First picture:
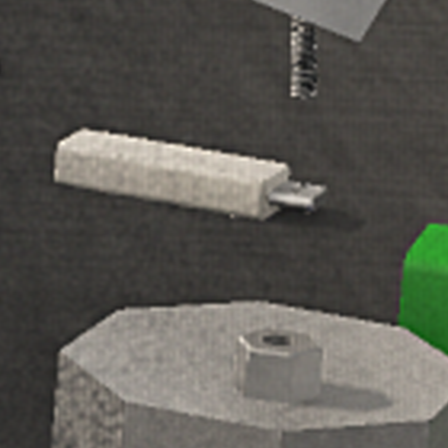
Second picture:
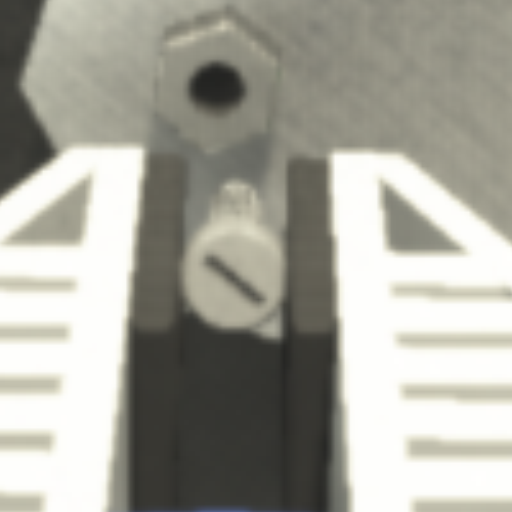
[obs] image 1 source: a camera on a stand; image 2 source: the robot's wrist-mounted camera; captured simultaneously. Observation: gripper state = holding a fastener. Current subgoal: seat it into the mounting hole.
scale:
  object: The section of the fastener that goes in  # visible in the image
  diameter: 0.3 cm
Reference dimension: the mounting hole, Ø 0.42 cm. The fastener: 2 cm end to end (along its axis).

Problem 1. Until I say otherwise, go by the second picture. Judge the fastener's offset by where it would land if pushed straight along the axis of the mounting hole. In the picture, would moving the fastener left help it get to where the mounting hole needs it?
Yes

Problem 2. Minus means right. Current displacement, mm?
-1.6 mm

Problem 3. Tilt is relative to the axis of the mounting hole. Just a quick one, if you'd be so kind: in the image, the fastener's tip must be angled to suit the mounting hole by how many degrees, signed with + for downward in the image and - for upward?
-5°
